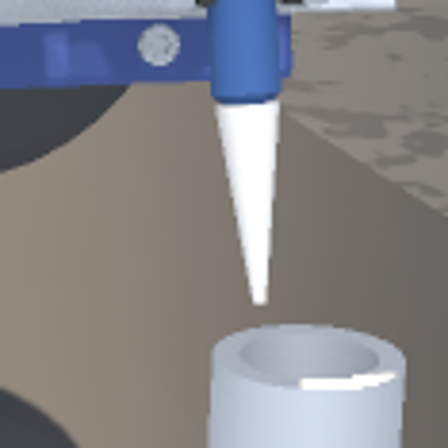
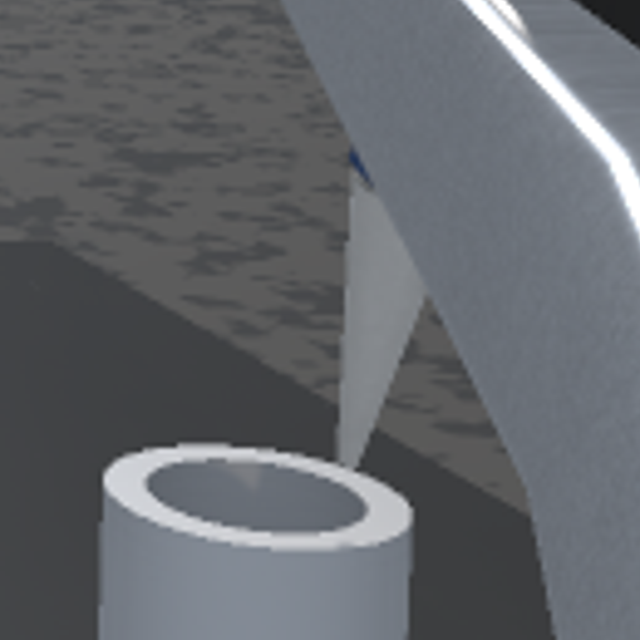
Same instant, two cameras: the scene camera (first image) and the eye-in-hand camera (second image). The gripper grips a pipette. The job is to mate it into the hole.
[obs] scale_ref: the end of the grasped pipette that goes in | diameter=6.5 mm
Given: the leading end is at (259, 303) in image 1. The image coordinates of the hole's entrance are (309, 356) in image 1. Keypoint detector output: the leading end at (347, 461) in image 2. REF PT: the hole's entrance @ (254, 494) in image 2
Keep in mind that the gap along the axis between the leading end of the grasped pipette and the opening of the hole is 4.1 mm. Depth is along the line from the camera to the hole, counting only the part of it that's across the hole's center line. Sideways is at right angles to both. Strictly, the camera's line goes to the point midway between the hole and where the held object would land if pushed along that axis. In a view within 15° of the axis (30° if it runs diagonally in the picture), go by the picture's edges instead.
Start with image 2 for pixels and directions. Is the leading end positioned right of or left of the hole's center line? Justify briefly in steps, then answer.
Leading end at (347, 461), hole at (254, 494)
Gap along the axis ≈ 4.1 mm
Pushed straight in, it lands at (344, 523)
Its miss has a component of 91.5 px right
Scale that way ≈ 16.45 px/mm
Offset = 91.5 / 16.45 = 5.6 mm
Final answer: Right
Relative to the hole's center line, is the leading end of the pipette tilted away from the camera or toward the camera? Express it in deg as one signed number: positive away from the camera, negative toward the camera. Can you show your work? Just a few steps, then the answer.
If it were straight, the pipette would be seen about 72° from end-on
It's seen about 60° from end-on
Its back end leans 72 - 60 = 12° toward the camera, so its leading end points away from the camera
Final answer: 12
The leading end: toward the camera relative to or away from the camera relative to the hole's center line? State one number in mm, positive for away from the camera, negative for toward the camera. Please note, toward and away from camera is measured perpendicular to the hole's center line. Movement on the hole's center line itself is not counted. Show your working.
Image 2: leading end at (347, 461), hole at (254, 494)
Image 1: leading end at (259, 303), hole at (309, 356)
Let g be the gap along the axis, d the offset away from image 2's camera, and s the offset to the right in image 2
s ≈ 5.6 mm
In image 2 it looks 2.8 mm out along the axis: 0.95 g + 0.33 d - 0.01 s = 2.8
In image 1 it looks 5.1 mm out along the axis: 0.94 g - 0.33 d + 0.02 s = 5.1
Solving: g = 4.2 mm, d = -3.3 mm
Final answer: -3.3
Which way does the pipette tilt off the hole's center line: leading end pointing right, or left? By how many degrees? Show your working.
Leading end at (347, 461)
10 mm back along its center line: (376, 327)
If it were straight, that would be at (353, 310)
The difference has a component of 23.3 px right
At about 17.11 px/mm, that's 23.3 / 17.11 = 1.4 mm
Its back end leans asin(1.4 / 10) = 8° that way, so its leading end points left
Final answer: Left, 8 deg
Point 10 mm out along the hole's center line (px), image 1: (315, 262)
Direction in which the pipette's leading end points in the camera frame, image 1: [0.08, 0.99, 0.15]
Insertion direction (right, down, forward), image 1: [0.00, 0.92, 0.39]
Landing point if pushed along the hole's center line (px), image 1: (257, 341)
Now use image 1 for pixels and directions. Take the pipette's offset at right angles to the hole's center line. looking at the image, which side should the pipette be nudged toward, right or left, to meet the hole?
right
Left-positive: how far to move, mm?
-5.3 mm
